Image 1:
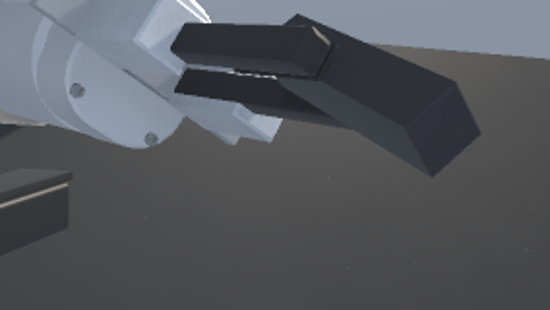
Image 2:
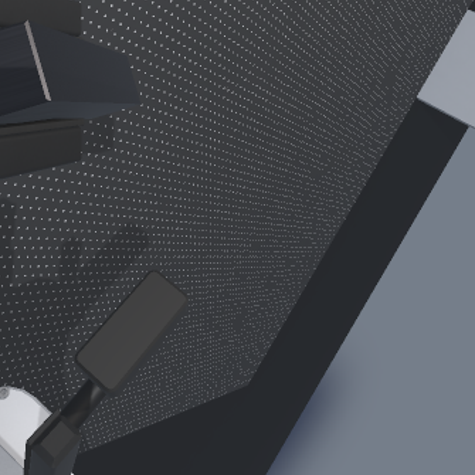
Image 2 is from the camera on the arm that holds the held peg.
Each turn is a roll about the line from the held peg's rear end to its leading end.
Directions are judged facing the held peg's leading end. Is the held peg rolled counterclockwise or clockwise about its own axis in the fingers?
clockwise

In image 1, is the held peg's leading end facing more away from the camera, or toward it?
toward

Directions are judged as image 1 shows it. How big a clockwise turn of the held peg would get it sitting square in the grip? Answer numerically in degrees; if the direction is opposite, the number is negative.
-17
